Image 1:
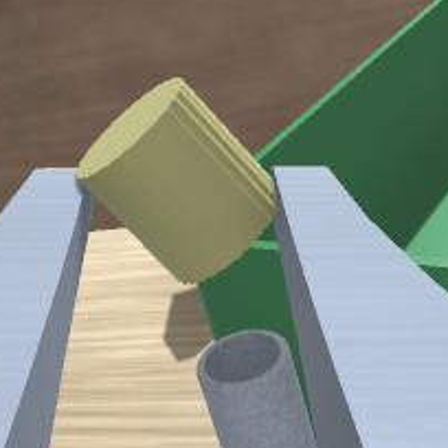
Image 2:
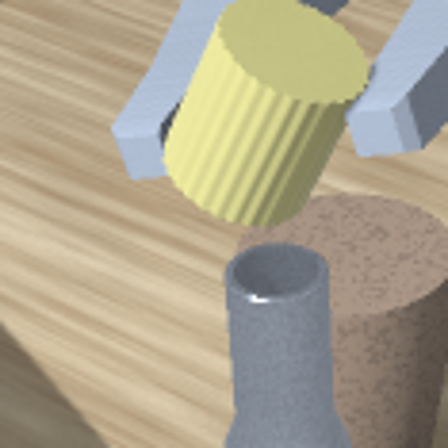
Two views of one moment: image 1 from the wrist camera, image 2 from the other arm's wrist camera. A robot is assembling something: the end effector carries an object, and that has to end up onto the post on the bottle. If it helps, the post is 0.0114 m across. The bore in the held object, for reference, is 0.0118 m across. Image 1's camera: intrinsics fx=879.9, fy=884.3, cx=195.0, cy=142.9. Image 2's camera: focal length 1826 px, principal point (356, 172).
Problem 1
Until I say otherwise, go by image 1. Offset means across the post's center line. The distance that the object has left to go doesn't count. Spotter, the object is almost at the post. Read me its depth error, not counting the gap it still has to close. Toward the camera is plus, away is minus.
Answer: -3.6 mm
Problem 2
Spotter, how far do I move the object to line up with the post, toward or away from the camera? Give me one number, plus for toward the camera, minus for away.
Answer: +3.6 mm
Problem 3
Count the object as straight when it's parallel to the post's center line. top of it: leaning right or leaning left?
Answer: left
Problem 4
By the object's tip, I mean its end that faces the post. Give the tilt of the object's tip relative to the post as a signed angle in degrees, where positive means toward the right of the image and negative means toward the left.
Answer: +25°
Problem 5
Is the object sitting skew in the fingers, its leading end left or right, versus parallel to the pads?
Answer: right
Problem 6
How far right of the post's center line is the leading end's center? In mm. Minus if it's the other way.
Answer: 2.6
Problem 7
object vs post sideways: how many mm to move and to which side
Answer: 2.6 mm, left
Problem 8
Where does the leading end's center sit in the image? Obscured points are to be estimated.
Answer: (227, 231)
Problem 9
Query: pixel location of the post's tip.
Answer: (242, 357)
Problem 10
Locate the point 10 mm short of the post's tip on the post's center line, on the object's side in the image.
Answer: (220, 285)
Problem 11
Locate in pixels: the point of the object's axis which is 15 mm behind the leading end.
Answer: (140, 140)
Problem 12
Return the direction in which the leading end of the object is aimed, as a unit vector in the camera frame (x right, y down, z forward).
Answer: [0.66, 0.71, 0.27]
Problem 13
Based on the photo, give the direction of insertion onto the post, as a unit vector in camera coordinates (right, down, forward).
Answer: [0.27, 0.90, 0.35]
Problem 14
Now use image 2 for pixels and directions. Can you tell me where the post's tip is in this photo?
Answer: (276, 270)
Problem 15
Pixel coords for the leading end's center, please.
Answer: (235, 171)
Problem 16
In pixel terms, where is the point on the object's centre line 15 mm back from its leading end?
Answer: (287, 63)
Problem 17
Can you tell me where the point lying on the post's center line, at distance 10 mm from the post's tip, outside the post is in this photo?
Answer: (271, 192)
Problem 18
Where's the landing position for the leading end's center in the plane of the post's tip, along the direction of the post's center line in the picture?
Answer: (244, 286)
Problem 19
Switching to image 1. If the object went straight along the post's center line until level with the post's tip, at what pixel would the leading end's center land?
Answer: (257, 334)
